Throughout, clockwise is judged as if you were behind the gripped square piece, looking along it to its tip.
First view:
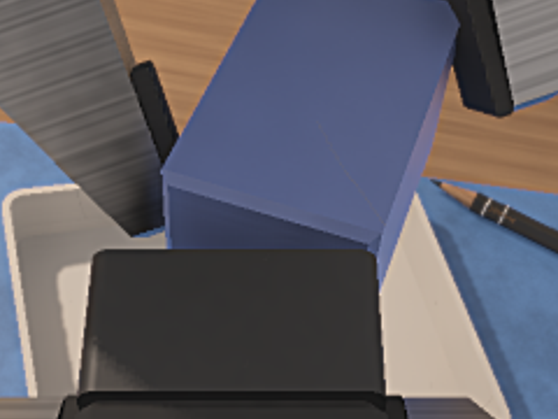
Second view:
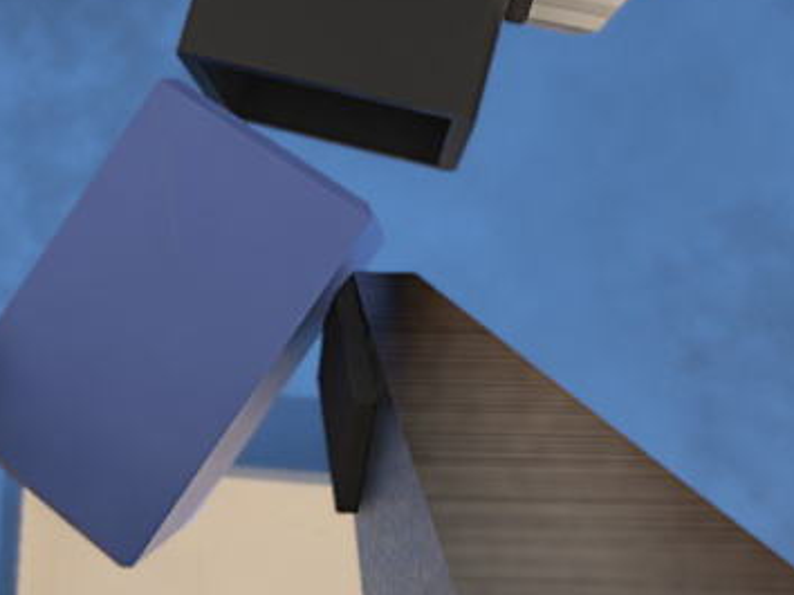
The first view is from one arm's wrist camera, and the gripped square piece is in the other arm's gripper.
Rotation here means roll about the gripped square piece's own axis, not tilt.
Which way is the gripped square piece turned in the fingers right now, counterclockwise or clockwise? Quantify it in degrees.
17 degrees counterclockwise
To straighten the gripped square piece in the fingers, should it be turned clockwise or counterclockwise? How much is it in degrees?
17 degrees clockwise
